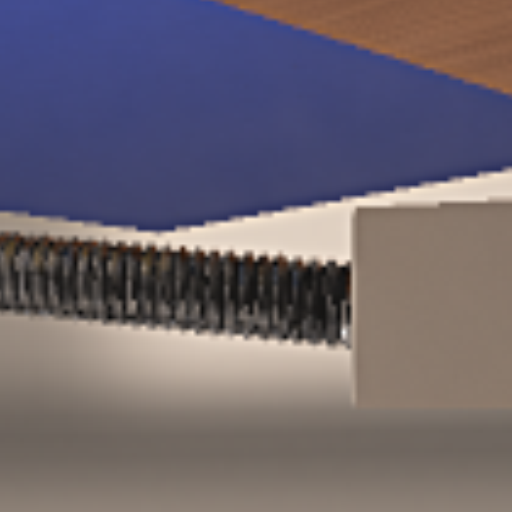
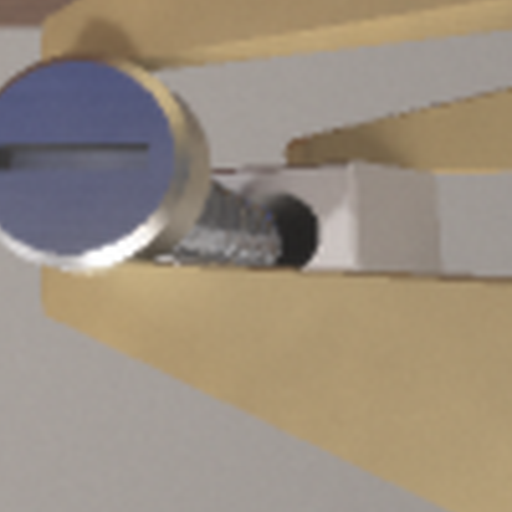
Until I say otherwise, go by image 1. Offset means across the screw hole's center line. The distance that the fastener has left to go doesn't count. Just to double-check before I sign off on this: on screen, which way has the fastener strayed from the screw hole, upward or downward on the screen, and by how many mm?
Downward, 1 mm
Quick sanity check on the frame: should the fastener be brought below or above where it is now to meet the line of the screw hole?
Above
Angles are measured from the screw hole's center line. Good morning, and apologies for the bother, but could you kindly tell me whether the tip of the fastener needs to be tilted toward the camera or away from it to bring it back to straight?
Toward
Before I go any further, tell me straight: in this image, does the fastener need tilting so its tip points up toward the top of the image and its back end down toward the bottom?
Yes
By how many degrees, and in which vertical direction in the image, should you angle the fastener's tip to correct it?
6° up
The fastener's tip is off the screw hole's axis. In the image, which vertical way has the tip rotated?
Down
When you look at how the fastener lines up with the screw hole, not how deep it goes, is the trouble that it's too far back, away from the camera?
Yes
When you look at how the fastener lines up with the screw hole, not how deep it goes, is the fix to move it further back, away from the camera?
No
